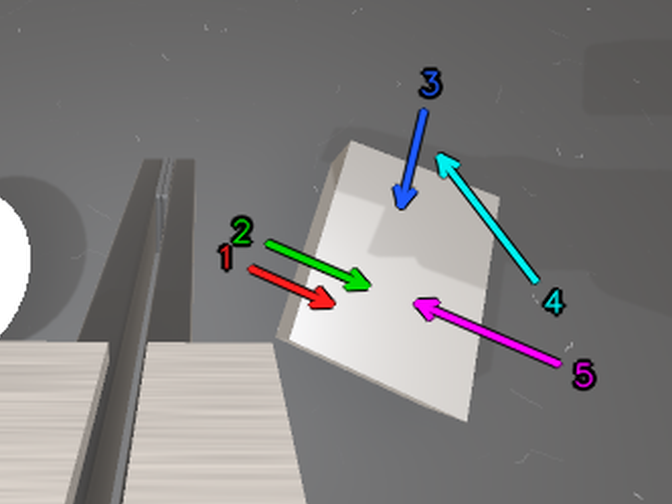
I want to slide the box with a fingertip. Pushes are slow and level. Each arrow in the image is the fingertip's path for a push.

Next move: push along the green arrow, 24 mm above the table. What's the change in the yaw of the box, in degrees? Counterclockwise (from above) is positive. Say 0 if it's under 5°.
29
